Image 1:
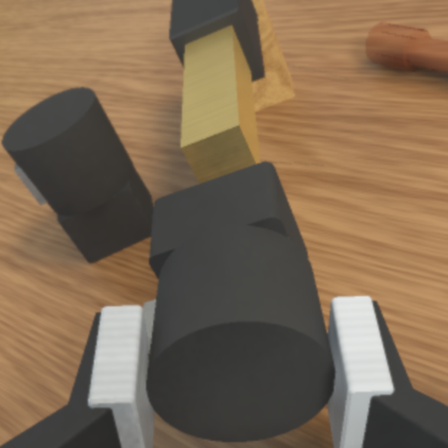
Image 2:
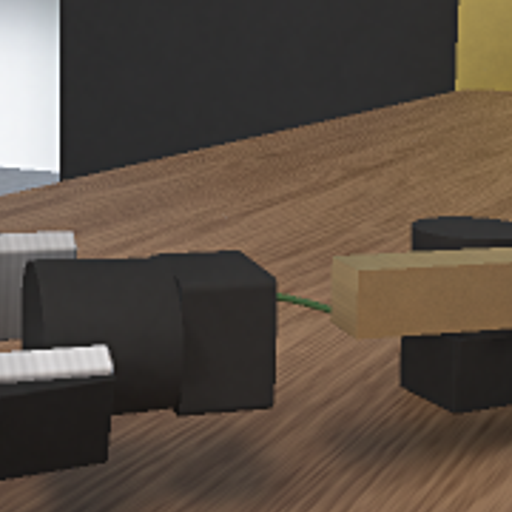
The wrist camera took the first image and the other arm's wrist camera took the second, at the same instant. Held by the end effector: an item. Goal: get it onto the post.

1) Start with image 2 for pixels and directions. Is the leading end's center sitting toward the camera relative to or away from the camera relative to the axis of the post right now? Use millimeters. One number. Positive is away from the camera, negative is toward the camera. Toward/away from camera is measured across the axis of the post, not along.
1

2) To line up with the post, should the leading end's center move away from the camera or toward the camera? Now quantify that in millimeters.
Toward, 1 mm

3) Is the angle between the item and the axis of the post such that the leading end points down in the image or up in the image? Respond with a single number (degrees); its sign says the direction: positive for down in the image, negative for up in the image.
0.0

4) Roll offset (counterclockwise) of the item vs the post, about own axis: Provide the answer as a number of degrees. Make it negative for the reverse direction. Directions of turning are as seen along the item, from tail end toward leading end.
-1.4

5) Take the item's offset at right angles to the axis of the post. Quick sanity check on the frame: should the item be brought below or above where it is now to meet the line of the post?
Above

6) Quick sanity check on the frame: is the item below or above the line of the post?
Below

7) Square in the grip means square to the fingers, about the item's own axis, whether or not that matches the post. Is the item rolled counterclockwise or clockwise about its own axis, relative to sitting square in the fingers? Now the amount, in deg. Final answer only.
Counterclockwise, 19.5 degrees
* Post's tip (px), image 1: [222, 162]
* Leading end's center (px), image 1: [233, 228]
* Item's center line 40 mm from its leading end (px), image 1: [241, 378]
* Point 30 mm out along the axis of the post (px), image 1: [225, 249]
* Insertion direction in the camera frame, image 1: [-0.05, -0.72, 0.69]
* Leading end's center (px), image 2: [255, 326]
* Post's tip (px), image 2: [344, 297]
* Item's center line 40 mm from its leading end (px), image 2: [43, 340]
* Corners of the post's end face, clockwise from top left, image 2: [332, 256], [358, 270], [356, 339], [330, 321]
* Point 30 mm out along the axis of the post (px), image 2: [194, 306]
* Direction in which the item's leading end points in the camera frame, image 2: [0.95, -0.02, 0.31]
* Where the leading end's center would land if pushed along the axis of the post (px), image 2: [343, 320]
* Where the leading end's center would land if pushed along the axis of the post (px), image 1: [230, 179]

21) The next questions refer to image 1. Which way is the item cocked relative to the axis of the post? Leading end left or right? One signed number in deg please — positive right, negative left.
0.0

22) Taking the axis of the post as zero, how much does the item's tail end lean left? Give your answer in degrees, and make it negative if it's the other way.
0.0
